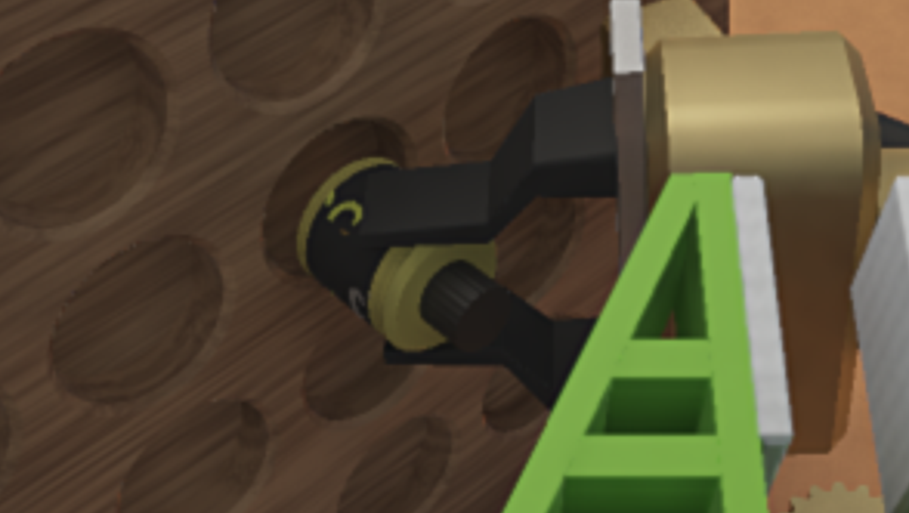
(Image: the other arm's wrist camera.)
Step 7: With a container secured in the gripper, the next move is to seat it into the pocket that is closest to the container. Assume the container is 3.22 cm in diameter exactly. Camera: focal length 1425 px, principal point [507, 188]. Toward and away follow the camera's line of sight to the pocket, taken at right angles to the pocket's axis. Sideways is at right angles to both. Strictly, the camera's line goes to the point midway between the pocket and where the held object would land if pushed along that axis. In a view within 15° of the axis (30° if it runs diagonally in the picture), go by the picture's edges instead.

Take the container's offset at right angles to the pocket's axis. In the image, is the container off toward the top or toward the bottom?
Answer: Bottom

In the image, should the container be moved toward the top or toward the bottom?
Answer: Top
